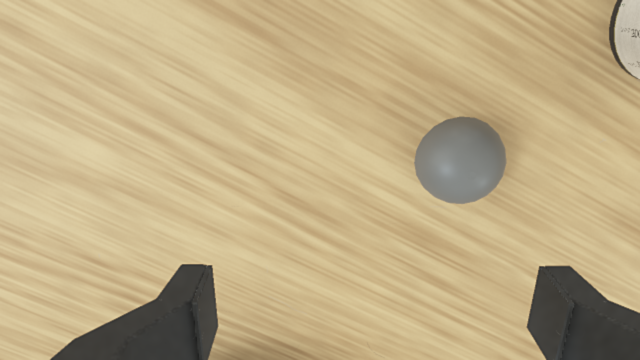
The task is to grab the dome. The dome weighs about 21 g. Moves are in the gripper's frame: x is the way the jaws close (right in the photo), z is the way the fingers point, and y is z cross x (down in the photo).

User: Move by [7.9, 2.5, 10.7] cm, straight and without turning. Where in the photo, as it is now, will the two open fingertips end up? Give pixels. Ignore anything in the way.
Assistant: [409, 214] and [588, 214]

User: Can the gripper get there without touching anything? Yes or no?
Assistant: Yes

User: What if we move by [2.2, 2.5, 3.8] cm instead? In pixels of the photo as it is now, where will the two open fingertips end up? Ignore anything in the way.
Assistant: [296, 292] and [536, 293]

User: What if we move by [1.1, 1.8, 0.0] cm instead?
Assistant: [253, 342] and [556, 344]
